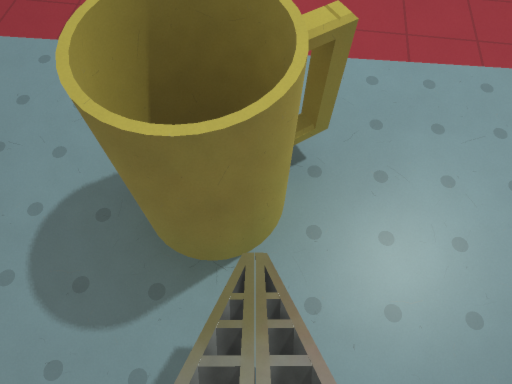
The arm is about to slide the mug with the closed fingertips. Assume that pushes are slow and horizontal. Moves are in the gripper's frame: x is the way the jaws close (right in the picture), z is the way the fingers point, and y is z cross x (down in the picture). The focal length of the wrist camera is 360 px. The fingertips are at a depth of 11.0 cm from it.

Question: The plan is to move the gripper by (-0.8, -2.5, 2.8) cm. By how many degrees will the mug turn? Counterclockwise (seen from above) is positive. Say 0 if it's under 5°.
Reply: 0
